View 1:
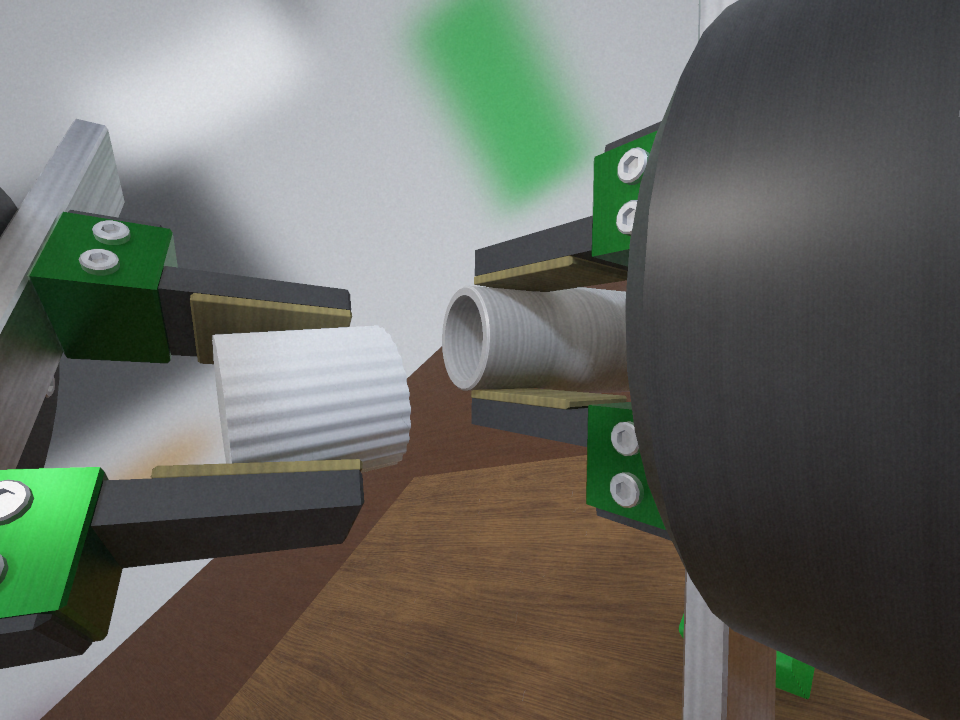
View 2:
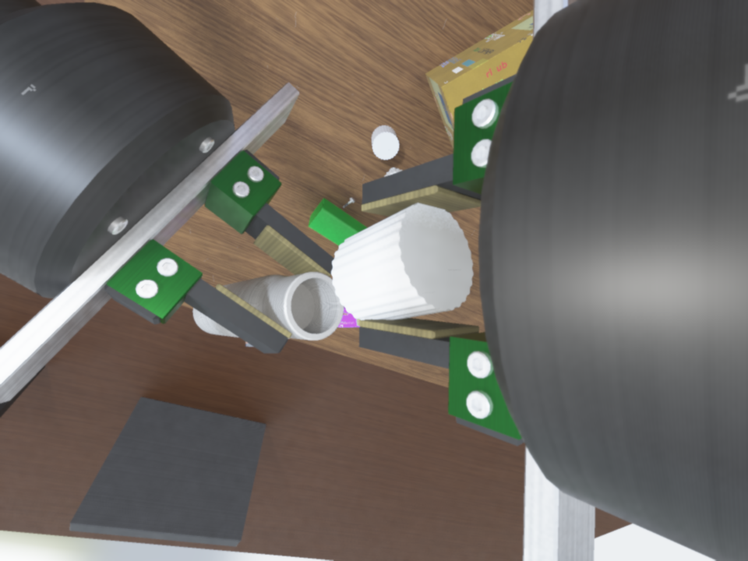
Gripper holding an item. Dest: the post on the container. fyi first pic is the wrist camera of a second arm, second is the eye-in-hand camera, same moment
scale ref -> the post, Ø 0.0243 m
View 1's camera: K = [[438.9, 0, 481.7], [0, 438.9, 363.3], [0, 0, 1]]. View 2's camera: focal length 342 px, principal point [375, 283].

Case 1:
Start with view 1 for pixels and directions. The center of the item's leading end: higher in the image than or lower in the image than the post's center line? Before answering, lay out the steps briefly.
Leading end at [381, 395], post at [462, 338]
Gap along the axis ≈ 18.2 mm
Pushed straight on, it lands at [457, 392]
Its miss has a component of 53.8 px down in the image
Scale that way ≈ 4.27 px/mm
Offset = 53.8 / 4.27 = 12.6 mm
Answer: Lower
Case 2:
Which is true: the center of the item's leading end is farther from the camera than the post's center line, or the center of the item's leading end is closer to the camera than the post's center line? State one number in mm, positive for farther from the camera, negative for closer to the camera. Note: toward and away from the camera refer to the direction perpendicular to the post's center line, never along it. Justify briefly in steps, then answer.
View 1: leading end at [381, 395], post at [462, 338]
View 2: leading end at [369, 278], post at [316, 305]
Let g be the gap along the axis, d the offset away from view 1's camera, and s the offset downward in view 1
s ≈ 12.6 mm
In view 1 it looks 17.2 mm out along the axis: 0.9 g + 0.44 d - 0.03 s = 17.2
In view 2 it looks -8.3 mm across the axis (down is positive): 0.61 d - 0.79 s = -8.3
Solving: g = 18.2 mm, d = 2.7 mm
Answer: +2.7
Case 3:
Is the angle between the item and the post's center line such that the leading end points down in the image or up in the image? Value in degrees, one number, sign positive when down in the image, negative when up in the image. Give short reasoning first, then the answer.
Leading end at [381, 395]
20 mm back along its center line: [282, 409]
If it were straight, that would be at [280, 399]
The difference has a component of 10.0 px down in the image
At about 5.16 px/mm, that's 10.0 / 5.16 = 1.9 mm
Its tail end leans asin(1.9 / 20) = 5° that way, so its leading end points up in the image
Answer: -5
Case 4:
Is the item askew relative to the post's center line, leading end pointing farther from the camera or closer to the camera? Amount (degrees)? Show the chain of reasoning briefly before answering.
Leading end at [381, 395]
20 mm back along its center line: [282, 409]
If it were straight, that would be at [280, 399]
The difference has a component of 0.9 px closer to the camera
At about 0.56 px/mm, that's 0.9 / 0.56 = 1.6 mm
Its tail end leans asin(1.6 / 20) = 5° that way, so its leading end points farther from the camera
Answer: 5 deg farther
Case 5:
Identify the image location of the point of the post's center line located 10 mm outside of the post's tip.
[421, 337]
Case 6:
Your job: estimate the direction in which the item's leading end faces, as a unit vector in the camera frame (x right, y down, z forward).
[0.83, -0.10, 0.54]
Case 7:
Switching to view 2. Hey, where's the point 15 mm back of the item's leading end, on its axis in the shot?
[401, 267]
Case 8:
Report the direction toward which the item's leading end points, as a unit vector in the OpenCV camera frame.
[-0.64, 0.20, 0.74]
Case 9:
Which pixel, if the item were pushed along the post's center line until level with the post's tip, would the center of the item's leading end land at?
[339, 282]
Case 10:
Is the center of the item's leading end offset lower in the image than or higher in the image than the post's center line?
Higher
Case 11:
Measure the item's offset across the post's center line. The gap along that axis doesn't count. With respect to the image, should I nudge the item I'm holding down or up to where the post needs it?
down
